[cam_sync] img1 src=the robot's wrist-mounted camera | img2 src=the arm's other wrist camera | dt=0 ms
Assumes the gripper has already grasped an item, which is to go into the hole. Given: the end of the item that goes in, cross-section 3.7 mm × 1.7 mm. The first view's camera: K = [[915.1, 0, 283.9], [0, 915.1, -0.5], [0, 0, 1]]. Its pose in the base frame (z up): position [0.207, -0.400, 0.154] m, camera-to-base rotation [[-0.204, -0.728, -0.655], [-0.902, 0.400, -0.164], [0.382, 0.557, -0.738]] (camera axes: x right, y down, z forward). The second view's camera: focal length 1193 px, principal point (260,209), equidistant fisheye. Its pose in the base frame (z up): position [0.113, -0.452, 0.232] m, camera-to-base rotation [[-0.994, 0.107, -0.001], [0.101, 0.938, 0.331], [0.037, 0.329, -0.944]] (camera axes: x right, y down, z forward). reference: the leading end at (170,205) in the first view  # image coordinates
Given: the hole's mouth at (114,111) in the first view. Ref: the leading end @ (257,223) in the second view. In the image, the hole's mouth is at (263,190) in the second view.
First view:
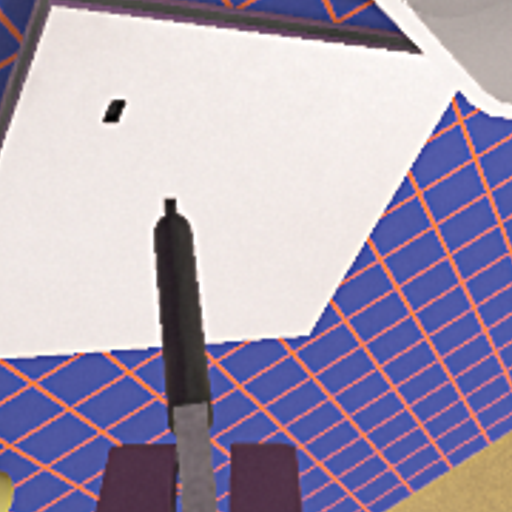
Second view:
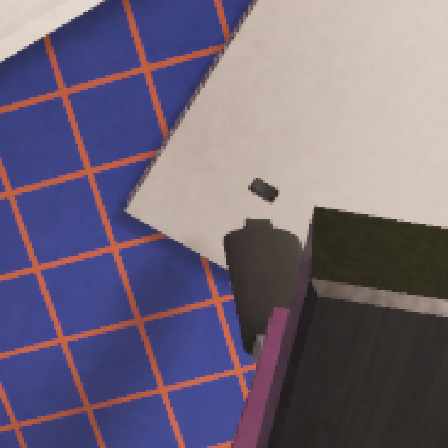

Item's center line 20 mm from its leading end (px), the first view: (184,354)
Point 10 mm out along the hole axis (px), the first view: (131,158)
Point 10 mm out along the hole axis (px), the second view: (266,211)
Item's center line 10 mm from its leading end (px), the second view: (267,264)
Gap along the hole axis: 2.2 cm
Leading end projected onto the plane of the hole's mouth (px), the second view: (252,176)
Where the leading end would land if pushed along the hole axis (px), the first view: (127,98)

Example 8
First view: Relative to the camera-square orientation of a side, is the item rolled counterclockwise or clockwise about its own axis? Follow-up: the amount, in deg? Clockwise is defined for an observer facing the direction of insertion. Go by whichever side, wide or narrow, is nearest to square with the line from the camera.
Hard to tell from this view: somewhere between 23° clockwise and 14° counterclockwise. I'd look again from closer, or from another side.

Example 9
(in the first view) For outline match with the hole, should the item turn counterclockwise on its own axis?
No

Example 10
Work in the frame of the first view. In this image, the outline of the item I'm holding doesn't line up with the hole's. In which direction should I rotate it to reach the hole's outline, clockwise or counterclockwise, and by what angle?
Clockwise, 25°.

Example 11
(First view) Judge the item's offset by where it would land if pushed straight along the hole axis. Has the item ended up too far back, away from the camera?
No

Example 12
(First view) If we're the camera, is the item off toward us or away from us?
toward us

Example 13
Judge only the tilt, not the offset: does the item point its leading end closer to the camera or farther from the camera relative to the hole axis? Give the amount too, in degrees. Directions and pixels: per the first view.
5° closer

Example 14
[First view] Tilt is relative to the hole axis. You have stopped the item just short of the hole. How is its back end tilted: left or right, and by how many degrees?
Left, 13°

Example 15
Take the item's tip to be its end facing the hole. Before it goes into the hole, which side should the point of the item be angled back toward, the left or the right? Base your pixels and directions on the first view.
It should be angled back toward the left.

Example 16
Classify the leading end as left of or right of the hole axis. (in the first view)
Right
